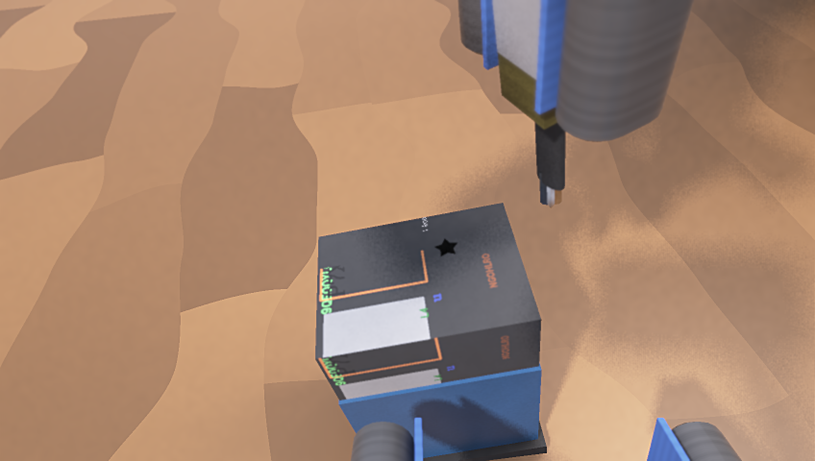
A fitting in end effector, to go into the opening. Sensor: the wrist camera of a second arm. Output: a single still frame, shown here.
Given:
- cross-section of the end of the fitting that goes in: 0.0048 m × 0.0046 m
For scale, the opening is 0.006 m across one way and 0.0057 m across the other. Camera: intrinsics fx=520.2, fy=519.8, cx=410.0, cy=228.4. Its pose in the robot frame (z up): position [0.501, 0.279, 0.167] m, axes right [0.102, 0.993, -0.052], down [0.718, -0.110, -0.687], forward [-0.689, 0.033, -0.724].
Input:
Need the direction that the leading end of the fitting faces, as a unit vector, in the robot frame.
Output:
[-0.04, 0.17, -0.99]
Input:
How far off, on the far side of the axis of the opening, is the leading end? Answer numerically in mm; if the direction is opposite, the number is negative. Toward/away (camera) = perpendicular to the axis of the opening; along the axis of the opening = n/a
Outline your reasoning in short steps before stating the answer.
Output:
Leading end at [550, 202], opening at [446, 247]
Gap along the axis ≈ 8.0 mm
Pushed straight in, it lands at [549, 225]
Its miss has a component of 17.5 px further from the camera
Scale that way ≈ 3.05 px/mm
Offset = 17.5 / 3.05 = 5.7 mm
Final answer: 5.7
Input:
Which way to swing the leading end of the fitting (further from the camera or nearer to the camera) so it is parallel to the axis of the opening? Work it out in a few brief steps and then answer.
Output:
If it were straight, the fitting would be seen about 45° from end-on
It's seen about 42° from end-on
Its back end leans 45 - 42 = 3° nearer to the camera, so its leading end points further from the camera
Final answer: Nearer
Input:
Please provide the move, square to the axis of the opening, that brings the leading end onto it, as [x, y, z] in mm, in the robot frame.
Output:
[1.2, -25.7, -2.7]
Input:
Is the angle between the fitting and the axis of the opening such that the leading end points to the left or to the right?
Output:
Right
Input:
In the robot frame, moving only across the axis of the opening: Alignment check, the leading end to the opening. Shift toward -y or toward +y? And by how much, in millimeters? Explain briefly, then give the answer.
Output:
Move to the right ≈ -25.2 mm, along [0.18, 0.98, 0.10]
Move further from the camera ≈ -5.8 mm, along [-0.98, 0.18, 0.02]
y: -25.2 × 0.98 + -5.8 × 0.18 = -25.7 mm
Final answer: -y, 25.7 mm
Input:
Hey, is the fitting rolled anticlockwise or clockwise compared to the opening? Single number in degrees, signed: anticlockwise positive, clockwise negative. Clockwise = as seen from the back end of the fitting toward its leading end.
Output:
21
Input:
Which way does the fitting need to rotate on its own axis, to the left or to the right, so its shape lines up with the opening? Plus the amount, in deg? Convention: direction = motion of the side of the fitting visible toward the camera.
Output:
Left, 21°
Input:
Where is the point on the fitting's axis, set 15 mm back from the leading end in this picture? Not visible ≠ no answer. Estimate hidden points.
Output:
[550, 155]
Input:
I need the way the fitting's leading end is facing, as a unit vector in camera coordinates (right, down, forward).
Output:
[0.21, 0.63, 0.75]
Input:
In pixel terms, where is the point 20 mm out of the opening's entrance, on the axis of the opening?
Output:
[436, 188]
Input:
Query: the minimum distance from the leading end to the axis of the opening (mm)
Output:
25.9 mm
